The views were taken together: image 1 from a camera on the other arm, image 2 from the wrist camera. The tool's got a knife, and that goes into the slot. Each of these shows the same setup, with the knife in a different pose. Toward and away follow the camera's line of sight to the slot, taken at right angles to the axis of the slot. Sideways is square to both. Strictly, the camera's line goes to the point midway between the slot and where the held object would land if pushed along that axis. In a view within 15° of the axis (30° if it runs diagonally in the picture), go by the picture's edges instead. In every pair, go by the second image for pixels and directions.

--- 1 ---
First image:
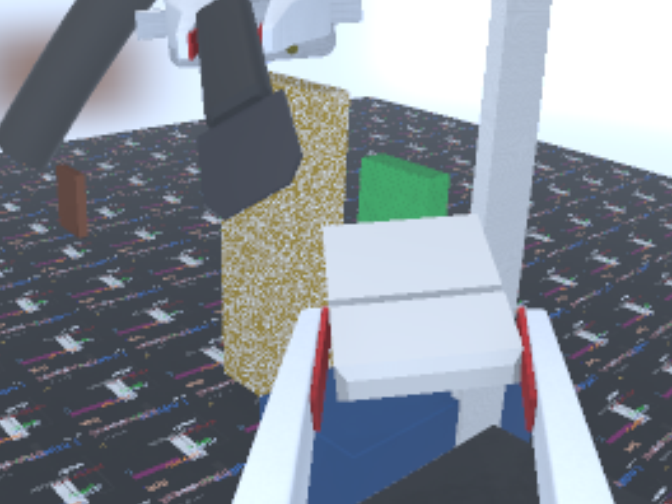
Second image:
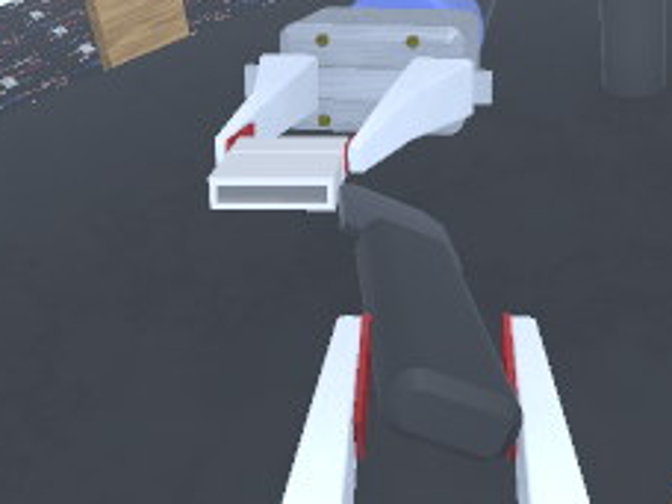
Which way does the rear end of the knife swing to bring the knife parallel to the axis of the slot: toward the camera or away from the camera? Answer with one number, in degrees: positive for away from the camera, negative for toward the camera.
5

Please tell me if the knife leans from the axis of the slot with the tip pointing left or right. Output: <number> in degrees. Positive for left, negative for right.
6

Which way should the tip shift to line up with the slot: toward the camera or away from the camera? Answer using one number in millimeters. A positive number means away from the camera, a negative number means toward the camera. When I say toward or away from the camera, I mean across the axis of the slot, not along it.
12.7

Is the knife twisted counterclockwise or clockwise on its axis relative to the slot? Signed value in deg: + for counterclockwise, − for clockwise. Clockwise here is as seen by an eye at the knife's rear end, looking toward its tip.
-24

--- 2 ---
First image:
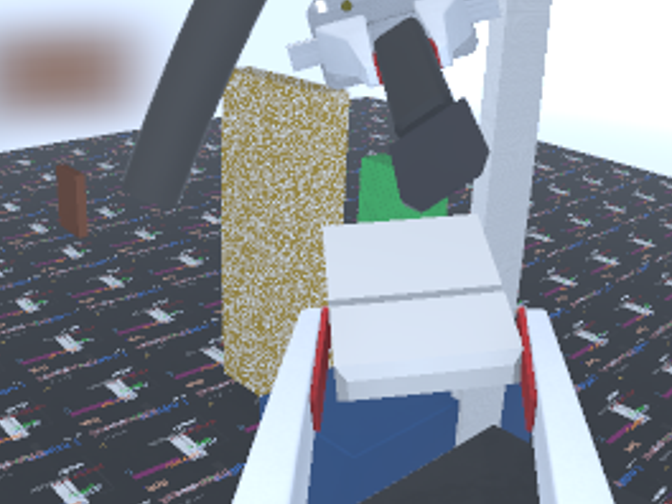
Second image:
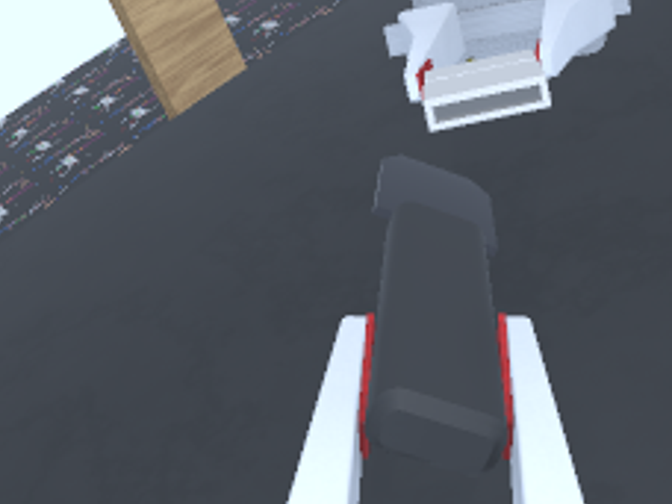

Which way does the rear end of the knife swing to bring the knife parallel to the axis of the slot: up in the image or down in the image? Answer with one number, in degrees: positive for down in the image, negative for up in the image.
-2

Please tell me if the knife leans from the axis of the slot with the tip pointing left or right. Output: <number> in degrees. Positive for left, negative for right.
0

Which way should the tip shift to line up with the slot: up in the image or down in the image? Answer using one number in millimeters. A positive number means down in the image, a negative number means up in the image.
-9.6

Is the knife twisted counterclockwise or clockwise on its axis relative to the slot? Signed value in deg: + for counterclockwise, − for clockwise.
-33

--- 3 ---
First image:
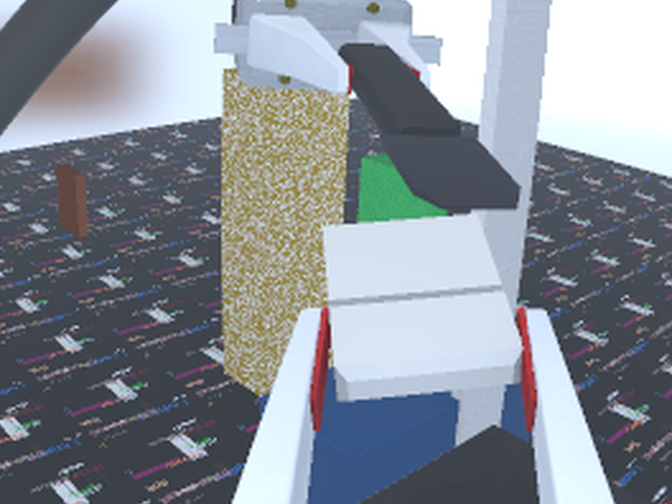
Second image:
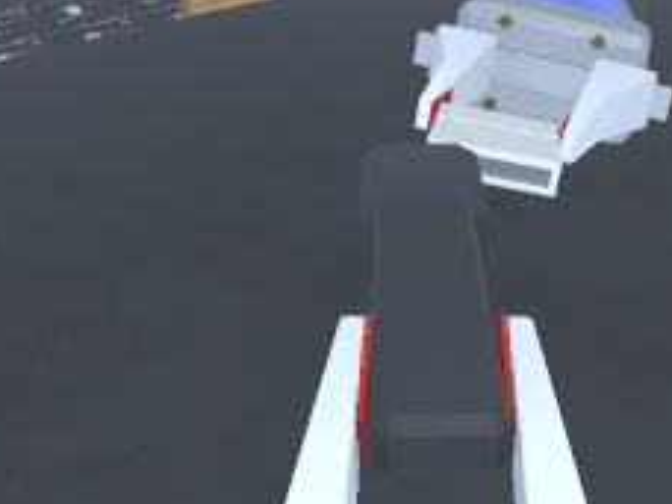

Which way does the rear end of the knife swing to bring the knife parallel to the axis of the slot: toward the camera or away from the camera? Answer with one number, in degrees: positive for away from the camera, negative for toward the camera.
-5

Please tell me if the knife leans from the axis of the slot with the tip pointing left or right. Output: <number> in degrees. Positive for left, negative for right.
9

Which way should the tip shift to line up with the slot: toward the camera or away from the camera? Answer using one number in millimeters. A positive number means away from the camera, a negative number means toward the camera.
1.7

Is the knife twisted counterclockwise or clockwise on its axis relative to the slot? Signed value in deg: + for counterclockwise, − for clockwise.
10

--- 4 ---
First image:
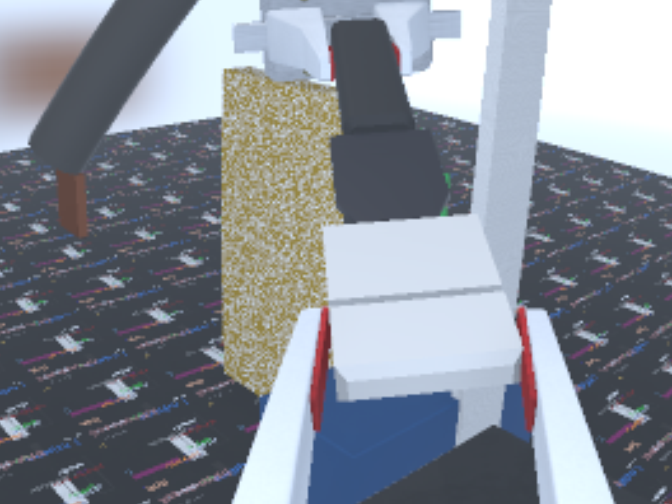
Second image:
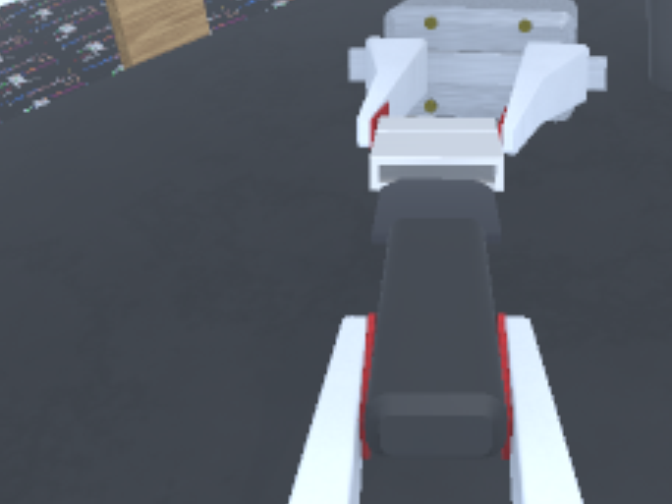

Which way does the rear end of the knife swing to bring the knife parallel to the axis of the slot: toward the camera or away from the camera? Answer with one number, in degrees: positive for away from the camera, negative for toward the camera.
0

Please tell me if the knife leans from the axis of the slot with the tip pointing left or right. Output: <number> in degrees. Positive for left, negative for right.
0

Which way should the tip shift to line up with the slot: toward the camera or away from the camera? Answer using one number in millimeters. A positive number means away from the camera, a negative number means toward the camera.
0.0

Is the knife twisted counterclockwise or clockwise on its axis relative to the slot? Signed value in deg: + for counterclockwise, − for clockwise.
0

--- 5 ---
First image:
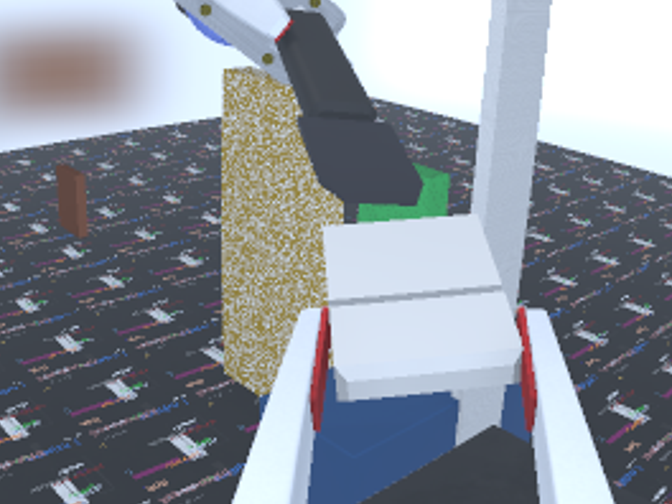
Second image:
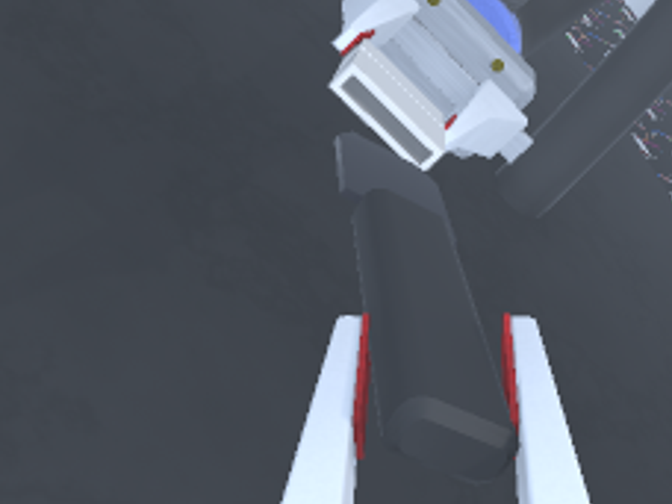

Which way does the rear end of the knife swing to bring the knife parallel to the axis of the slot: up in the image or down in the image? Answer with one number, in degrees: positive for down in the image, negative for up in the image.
-5

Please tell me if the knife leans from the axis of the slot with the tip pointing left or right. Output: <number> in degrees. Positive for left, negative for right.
8

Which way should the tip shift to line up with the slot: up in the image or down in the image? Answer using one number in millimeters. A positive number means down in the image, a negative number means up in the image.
-3.1

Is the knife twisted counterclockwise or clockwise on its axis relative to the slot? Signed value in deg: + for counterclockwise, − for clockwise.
14
